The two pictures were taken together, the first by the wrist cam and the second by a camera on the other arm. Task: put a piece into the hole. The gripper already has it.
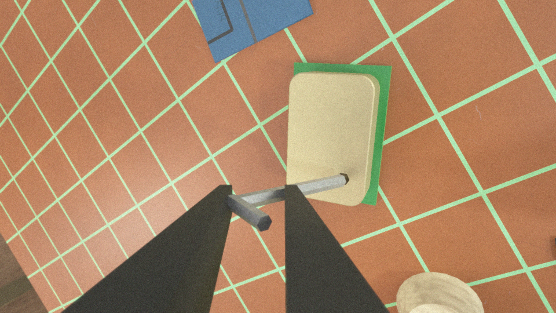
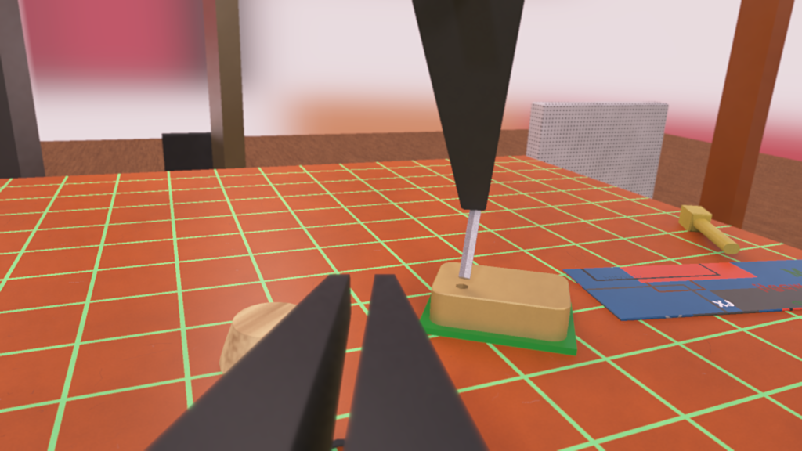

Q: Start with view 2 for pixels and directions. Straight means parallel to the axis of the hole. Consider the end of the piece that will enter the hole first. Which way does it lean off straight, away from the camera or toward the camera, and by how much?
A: Toward the camera, 30°
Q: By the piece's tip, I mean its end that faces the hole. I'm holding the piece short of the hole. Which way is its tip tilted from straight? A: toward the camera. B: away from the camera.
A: A
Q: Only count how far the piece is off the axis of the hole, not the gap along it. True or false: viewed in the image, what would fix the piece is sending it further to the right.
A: False
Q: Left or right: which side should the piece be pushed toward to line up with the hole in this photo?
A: left
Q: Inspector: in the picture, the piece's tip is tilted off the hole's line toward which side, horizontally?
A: Left
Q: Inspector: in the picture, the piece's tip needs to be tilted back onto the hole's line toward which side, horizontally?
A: Right
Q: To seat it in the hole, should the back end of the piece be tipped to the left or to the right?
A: left
